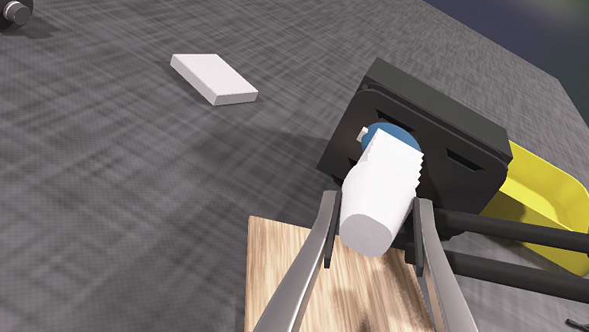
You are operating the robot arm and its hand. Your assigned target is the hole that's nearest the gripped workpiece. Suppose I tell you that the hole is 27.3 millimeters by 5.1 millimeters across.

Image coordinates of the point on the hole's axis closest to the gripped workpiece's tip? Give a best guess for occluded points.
[391, 130]
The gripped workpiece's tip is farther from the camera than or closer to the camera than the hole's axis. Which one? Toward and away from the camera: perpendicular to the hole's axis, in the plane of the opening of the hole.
Closer
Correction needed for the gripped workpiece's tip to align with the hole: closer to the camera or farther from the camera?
Farther
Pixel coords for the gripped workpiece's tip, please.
[398, 130]
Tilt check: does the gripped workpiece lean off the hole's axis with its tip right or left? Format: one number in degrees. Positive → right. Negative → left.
0.0
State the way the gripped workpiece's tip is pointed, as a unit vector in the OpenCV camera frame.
[0.18, -0.43, 0.89]
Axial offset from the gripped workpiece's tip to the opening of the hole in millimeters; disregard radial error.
10.9 mm
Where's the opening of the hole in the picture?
[393, 123]
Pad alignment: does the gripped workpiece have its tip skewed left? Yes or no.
No
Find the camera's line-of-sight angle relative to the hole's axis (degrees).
22.3 degrees
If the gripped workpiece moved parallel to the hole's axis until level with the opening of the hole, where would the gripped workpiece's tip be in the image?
[400, 122]
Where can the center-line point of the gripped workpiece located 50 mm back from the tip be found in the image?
[385, 172]
